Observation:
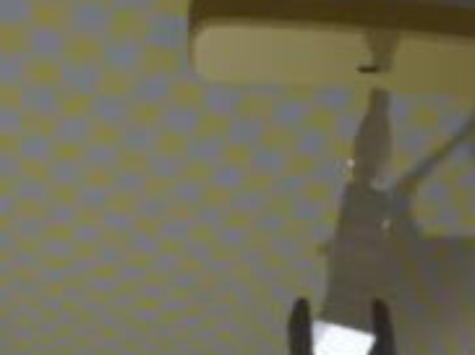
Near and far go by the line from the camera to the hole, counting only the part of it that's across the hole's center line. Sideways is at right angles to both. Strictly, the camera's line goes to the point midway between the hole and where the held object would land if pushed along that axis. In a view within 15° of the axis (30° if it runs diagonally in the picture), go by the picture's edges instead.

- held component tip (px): (380, 91)
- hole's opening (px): (368, 69)
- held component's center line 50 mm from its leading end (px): (361, 221)
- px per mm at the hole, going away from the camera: 2.9
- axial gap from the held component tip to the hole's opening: 6 mm
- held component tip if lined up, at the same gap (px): (372, 84)
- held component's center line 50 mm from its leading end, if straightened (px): (424, 252)
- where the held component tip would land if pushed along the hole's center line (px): (376, 77)
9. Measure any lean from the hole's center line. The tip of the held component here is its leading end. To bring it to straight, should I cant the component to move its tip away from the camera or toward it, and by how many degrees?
Tip toward the camera, 14°
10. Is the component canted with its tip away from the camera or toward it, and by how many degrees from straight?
Tip away from the camera, 14°
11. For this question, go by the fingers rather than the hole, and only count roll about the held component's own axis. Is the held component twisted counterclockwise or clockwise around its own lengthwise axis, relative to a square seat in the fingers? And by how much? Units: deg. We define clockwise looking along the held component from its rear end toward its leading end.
Hard to tell from this view: somewhere between 29° clockwise and 11° counterclockwise. I'd look again from closer, or from another side.
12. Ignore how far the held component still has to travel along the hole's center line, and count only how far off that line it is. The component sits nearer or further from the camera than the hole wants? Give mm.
Further, 3 mm.
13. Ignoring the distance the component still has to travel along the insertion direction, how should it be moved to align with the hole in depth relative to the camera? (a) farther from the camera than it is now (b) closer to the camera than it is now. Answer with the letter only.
b
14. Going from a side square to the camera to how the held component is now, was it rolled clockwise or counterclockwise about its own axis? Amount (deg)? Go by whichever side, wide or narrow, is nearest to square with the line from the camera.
Hard to tell from this view: probably between 20° clockwise and 20° counterclockwise. A closer look or another angle would help.
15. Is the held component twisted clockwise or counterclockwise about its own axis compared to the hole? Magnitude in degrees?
Can't tell exactly from this view: somewhere between 10° clockwise and 29° counterclockwise. I'd look again from closer, or from another side.
